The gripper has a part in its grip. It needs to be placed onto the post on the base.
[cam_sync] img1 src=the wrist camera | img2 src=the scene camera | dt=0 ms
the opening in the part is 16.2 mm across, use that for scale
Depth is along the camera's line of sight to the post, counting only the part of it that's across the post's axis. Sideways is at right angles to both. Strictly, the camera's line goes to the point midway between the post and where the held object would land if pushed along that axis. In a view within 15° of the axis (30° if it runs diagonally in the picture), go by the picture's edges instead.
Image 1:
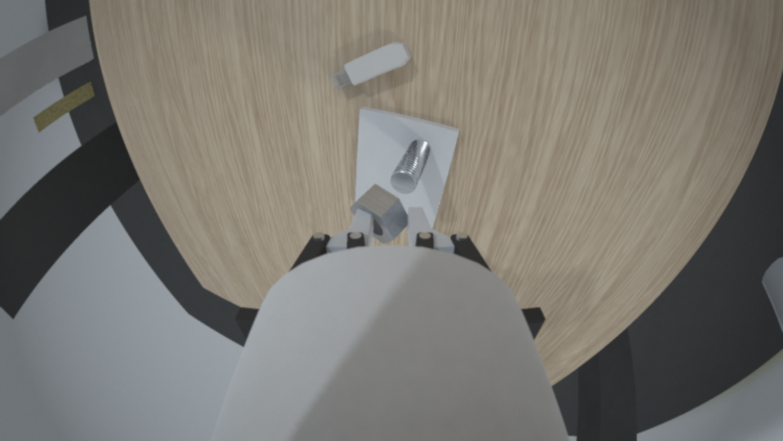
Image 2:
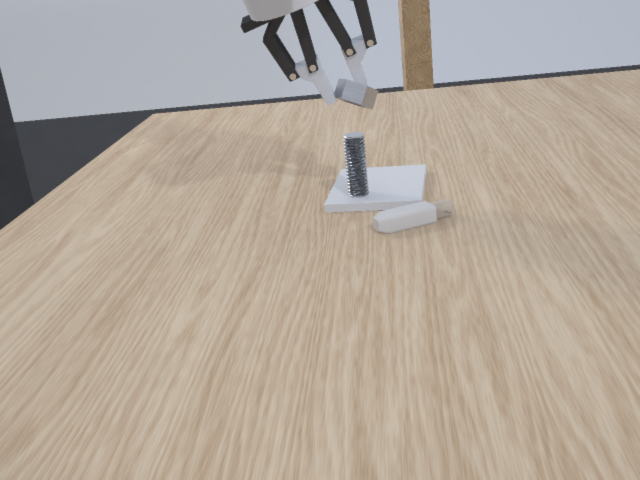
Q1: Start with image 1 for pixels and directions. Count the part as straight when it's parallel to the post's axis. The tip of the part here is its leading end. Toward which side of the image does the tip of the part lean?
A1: Right
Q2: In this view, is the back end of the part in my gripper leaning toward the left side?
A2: Yes
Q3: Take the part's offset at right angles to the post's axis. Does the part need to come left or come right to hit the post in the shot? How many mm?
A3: Right, 1.5 mm
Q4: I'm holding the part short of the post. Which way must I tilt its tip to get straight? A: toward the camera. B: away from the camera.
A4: B
